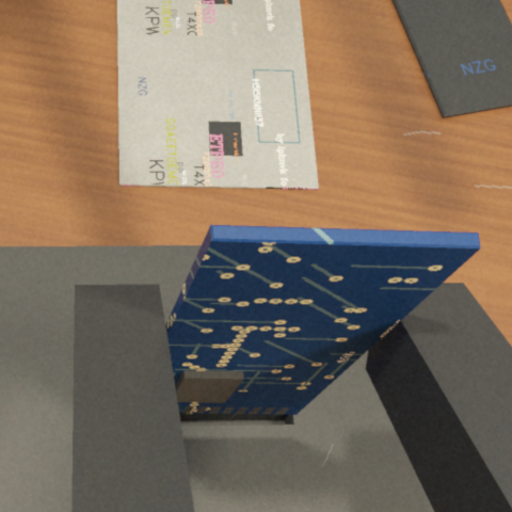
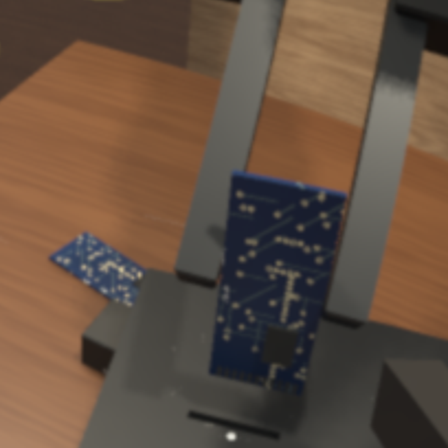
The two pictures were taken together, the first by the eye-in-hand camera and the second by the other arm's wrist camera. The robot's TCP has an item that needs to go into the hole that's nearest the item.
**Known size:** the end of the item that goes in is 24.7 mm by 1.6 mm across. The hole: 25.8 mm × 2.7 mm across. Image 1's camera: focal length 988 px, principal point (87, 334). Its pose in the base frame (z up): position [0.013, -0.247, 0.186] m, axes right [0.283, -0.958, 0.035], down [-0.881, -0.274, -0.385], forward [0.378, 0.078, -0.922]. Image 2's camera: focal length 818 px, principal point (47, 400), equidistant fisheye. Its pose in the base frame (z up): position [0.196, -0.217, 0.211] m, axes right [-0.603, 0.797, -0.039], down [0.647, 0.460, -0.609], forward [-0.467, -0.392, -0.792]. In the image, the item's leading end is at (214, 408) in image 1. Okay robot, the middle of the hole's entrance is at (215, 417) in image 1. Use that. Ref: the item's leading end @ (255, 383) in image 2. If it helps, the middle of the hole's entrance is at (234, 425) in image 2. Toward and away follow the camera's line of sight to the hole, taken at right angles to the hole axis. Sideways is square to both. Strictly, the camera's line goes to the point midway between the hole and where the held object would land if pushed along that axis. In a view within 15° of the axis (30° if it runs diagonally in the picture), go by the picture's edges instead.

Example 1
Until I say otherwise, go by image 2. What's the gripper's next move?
Swing the item's top 2 deg right and 4 deg closer to the camera, pivoting on its bottom. Shift the item 2.7 mm left and 3.4 mm closer to the camera. Then push it straight in.
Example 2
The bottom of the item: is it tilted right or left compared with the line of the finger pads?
Right
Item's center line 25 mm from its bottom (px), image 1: (253, 357)
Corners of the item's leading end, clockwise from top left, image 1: (131, 402), (295, 404), (296, 415), (131, 412)
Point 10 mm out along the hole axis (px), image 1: (225, 397)
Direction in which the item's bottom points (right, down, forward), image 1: [-0.07, 0.32, 0.94]
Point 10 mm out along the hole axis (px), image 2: (239, 402)
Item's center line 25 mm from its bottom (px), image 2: (268, 311)
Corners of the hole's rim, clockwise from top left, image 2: (189, 409), (280, 432), (279, 440), (186, 417)
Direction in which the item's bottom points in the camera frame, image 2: [0.05, 0.67, 0.74]
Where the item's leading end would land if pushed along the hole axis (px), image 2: (246, 418)
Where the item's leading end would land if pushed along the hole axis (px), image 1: (199, 437)
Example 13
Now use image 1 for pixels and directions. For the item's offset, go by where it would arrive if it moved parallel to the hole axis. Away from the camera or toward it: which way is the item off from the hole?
toward
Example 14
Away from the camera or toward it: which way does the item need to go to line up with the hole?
away
